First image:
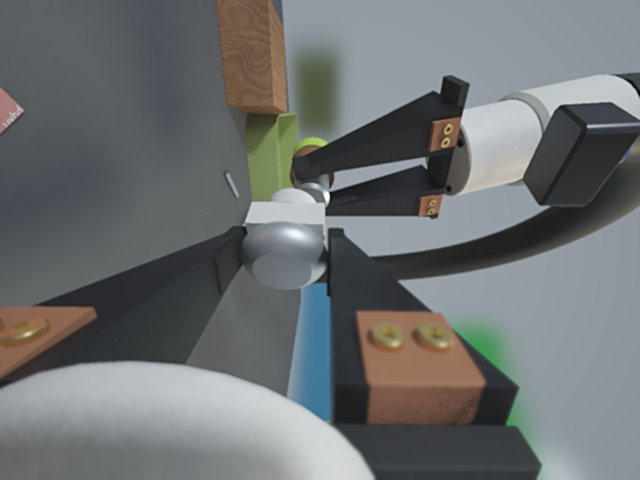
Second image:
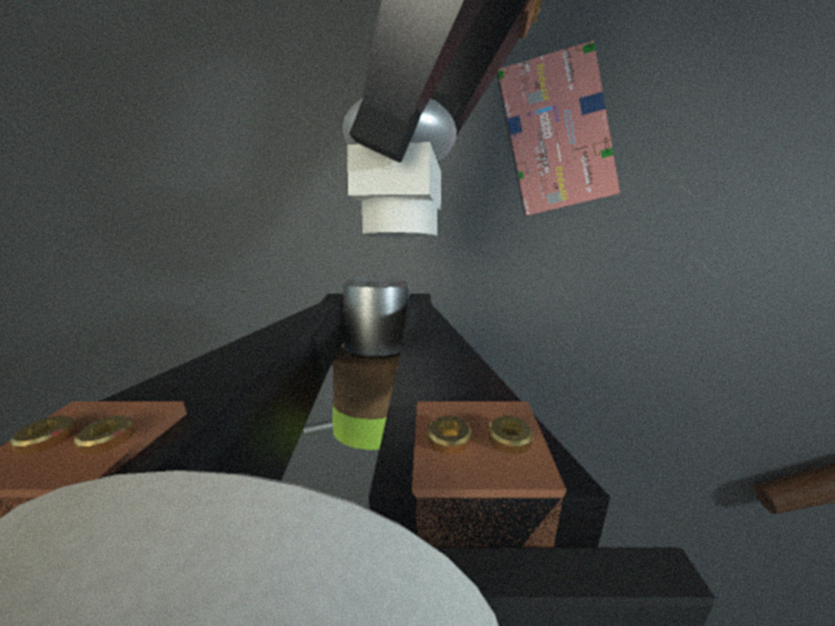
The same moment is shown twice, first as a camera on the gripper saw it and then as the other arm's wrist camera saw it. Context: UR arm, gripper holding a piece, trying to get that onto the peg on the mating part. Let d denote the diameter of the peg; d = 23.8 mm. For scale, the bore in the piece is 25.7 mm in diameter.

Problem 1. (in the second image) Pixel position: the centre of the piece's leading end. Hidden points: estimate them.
(400, 235)
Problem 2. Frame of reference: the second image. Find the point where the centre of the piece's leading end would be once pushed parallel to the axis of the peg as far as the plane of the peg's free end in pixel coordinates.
(399, 278)
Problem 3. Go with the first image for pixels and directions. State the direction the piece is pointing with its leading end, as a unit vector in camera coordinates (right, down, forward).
[0.01, -0.71, 0.71]
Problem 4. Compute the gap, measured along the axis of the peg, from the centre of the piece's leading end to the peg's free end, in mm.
16.4 mm
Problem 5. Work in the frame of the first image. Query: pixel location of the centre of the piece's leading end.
(292, 208)
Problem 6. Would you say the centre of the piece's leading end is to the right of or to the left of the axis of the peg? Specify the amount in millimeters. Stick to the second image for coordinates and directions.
right, 8.5 mm
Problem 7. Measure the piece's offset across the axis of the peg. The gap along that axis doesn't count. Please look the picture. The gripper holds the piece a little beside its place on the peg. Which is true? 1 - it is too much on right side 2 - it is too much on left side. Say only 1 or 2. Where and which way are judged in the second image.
1
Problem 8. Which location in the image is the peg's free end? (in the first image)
(310, 200)
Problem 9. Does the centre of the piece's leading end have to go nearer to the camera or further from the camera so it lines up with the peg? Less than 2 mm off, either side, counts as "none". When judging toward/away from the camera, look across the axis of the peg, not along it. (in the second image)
nearer
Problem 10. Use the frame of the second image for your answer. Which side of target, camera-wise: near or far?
Far.
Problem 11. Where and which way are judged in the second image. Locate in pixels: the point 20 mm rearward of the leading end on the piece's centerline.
(400, 180)
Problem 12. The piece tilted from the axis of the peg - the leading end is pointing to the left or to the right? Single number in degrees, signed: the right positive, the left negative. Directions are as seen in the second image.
+1
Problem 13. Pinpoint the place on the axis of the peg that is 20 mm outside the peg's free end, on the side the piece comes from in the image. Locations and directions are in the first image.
(308, 221)
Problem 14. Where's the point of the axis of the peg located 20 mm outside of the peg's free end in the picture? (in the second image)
(377, 222)
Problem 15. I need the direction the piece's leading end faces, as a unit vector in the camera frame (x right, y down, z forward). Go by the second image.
[-0.01, 0.99, 0.13]
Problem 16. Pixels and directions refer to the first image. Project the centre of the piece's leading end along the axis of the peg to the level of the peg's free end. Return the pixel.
(295, 192)
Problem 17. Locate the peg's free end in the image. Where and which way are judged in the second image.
(376, 279)
